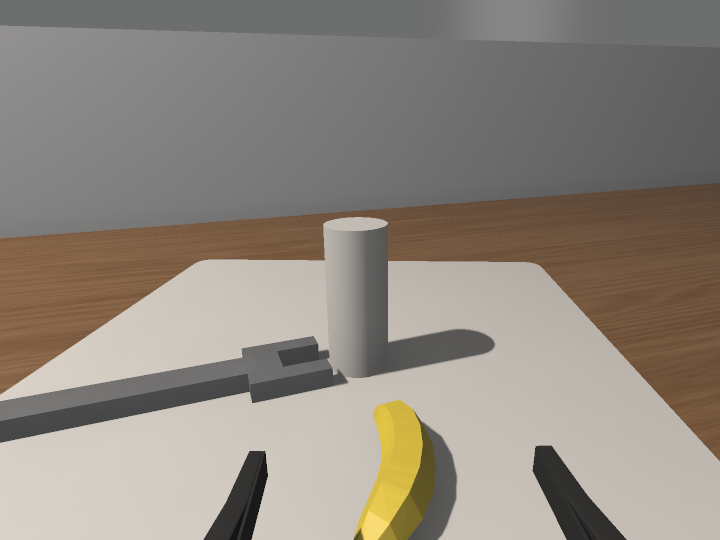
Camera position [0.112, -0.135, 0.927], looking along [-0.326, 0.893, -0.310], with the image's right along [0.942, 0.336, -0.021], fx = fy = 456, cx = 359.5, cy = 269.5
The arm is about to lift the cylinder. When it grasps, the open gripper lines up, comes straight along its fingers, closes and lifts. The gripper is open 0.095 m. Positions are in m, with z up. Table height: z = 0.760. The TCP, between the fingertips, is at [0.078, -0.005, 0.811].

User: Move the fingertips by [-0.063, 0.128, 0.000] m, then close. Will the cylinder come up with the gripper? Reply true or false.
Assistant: false

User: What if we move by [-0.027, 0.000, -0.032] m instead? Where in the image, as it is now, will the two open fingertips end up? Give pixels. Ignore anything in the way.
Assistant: [214, 514] and [453, 510]

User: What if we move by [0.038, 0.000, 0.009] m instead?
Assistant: [368, 466] and [663, 460]

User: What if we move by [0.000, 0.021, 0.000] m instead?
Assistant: [294, 427] and [533, 423]

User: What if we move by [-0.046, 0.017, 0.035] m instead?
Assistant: [181, 337] and [419, 332]

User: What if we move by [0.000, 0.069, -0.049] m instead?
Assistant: [342, 450] and [524, 447]

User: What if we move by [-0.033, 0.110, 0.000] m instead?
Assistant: [313, 325] and [473, 322]
